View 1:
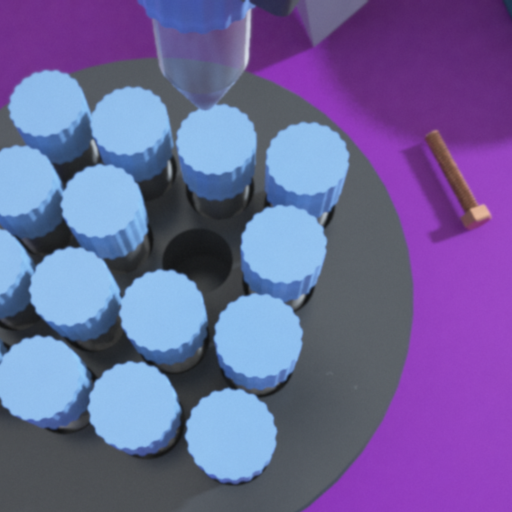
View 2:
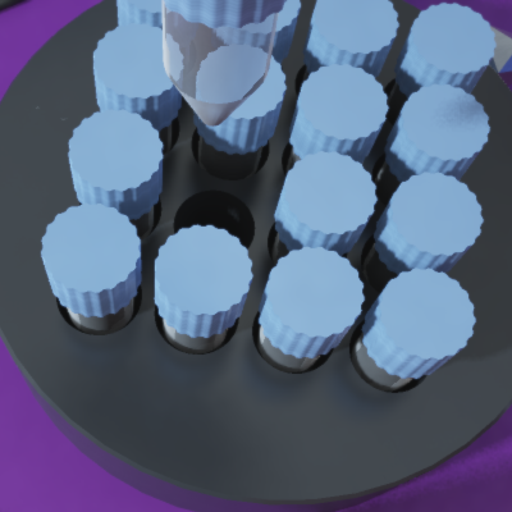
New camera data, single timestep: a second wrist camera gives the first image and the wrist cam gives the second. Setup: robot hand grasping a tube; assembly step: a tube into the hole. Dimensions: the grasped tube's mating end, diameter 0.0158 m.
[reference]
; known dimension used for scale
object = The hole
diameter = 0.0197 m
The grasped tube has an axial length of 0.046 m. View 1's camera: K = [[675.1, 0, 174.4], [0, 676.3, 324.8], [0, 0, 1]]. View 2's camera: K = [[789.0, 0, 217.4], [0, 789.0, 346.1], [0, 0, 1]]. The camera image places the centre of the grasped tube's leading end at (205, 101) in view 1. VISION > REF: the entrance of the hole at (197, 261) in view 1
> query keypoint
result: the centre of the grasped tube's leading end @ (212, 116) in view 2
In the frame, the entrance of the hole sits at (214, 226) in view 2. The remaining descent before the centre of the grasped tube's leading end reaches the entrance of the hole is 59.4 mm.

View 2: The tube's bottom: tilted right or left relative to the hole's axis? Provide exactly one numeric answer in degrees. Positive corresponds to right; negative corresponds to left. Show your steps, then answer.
Bottom at (212, 116)
20 mm back along its center line: (218, 30)
If it were straight, that would be at (222, 32)
The difference has a component of 4.4 px left
At about 7.13 px/mm, that's 4.4 / 7.13 = 0.6 mm
Its top leans asin(0.6 / 20) = 2° that way, so its bottom points right
So: +2
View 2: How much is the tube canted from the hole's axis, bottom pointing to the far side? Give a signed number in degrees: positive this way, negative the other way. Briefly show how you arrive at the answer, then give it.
Bottom at (212, 116)
20 mm back along its center line: (218, 30)
If it were straight, that would be at (222, 32)
The difference has a component of 1.1 px to the far side
At about 5.85 px/mm, that's 1.1 / 5.85 = 0.2 mm
Its top leans asin(0.2 / 20) = 1° that way, so its bottom points to the near side
So: -1
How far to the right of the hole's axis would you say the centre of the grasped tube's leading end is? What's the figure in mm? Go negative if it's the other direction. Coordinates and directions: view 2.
-3.4
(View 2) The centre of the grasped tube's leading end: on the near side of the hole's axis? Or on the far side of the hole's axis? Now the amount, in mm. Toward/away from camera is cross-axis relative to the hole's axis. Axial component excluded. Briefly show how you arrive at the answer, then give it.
View 2: bottom at (212, 116), hole at (214, 226)
View 1: bottom at (205, 101), hole at (197, 261)
Let g be the gap along the axis, d the offset away from view 2's camera, and s the offset to the right in view 2
s ≈ -3.4 mm
In view 2 it looks 17.7 mm out along the axis: 0.46 g + 0.89 d + 0.02 s = 17.7
In view 1 it looks 30.0 mm out along the axis: 0.37 g - 0.85 d + 0.37 s = 30.0
Solving: g = 59.6 mm, d = -10.8 mm
So: 10.8 mm to the near side
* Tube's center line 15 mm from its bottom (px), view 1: (203, 51)
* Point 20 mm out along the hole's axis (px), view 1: (191, 231)
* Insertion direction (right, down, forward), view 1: [0.10, 0.28, 0.96]
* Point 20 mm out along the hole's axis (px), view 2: (221, 184)
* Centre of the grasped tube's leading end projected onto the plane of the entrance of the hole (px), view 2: (194, 264)
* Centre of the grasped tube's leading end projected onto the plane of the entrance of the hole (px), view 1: (217, 228)
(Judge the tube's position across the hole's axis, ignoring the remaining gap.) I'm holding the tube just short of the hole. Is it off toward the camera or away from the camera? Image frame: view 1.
It's off away from the camera.
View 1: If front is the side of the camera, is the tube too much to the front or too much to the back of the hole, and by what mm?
Too much to the back, 8.7 mm.
